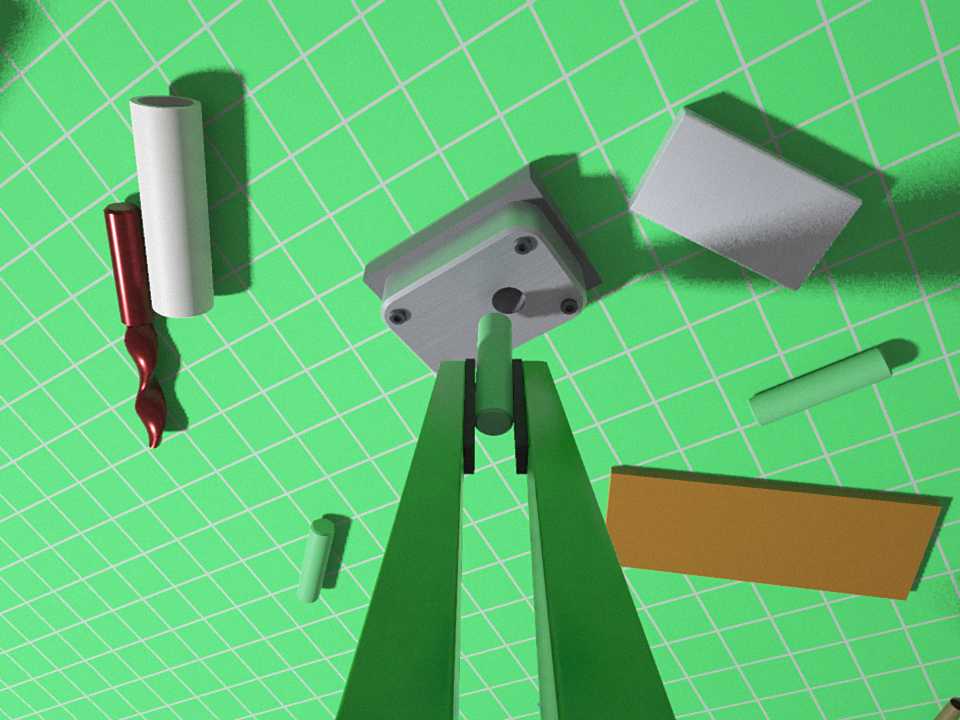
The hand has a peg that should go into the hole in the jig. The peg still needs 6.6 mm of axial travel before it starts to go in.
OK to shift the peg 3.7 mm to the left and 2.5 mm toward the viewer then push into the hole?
Not yet. That move goes the wrong way. Tilt the peg's rear end 3° away from the viewer, pivoting on its tip. Shift the peg 3.7 mm to the right and 2.5 mm toward the viewer. Then slide it straight in.
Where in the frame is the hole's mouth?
(508, 300)
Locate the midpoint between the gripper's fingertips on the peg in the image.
(493, 371)
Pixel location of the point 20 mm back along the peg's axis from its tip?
(494, 374)
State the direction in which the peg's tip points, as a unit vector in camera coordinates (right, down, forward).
[0.03, -0.63, 0.78]
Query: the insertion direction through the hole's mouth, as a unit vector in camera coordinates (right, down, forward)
[0.00, -0.67, 0.74]
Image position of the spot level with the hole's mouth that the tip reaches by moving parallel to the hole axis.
(494, 308)
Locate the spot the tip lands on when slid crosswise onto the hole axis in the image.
(509, 316)
